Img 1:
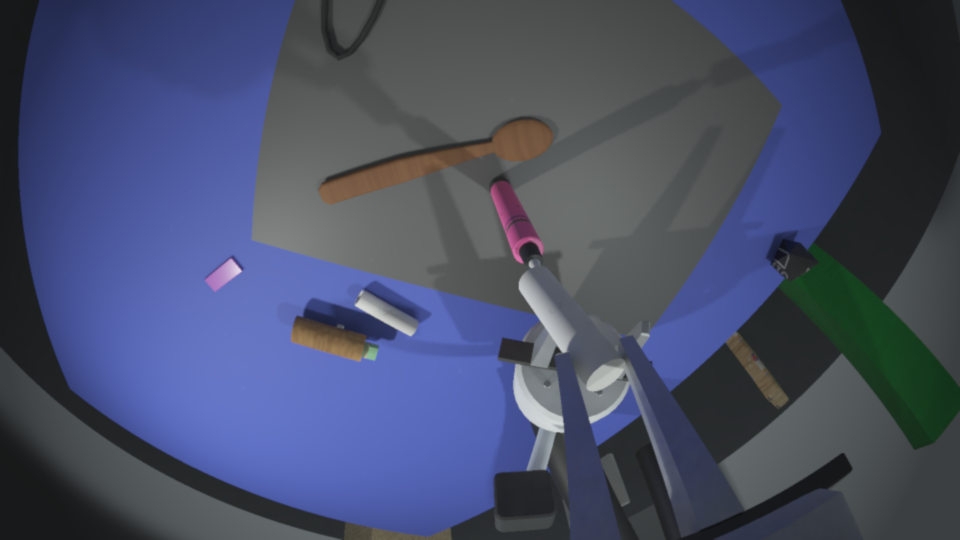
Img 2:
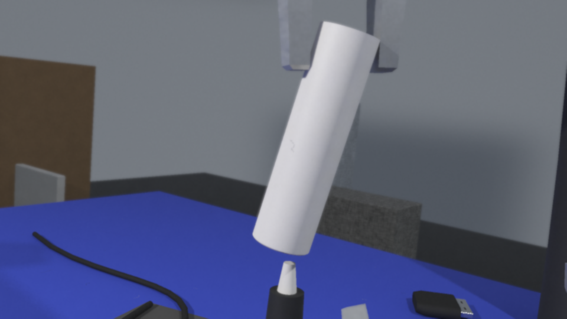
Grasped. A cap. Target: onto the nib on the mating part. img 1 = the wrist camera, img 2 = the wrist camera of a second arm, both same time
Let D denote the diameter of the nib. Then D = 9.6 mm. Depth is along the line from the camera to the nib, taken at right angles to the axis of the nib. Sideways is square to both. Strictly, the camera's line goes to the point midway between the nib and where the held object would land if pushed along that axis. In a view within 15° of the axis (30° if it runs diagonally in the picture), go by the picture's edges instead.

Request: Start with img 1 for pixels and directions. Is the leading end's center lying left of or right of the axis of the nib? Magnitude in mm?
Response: left, 2.7 mm
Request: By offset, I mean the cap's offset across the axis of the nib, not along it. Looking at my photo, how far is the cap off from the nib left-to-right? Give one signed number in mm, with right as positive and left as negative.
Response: -2.7 mm
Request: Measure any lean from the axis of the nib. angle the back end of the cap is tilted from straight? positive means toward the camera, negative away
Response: -6°
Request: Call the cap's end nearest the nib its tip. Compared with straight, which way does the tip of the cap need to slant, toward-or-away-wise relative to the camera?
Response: Away from the camera
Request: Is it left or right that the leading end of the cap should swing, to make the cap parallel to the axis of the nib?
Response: right
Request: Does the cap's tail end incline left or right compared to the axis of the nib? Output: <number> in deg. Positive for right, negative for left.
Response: 11
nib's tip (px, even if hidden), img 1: (538, 272)
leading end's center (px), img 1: (534, 280)
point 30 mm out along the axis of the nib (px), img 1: (558, 318)
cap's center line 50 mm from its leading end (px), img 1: (601, 368)
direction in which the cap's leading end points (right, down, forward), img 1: [-0.31, -0.53, 0.79]
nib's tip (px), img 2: (289, 262)
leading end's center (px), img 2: (280, 243)
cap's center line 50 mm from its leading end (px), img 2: (345, 44)
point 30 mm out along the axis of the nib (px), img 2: (301, 142)
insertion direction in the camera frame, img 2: [-0.09, 0.99, 0.12]
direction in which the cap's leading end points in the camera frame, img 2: [-0.30, 0.94, 0.14]
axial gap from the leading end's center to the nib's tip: 4.9 mm
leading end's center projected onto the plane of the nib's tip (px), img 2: (278, 262)
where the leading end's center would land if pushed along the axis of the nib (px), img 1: (532, 274)
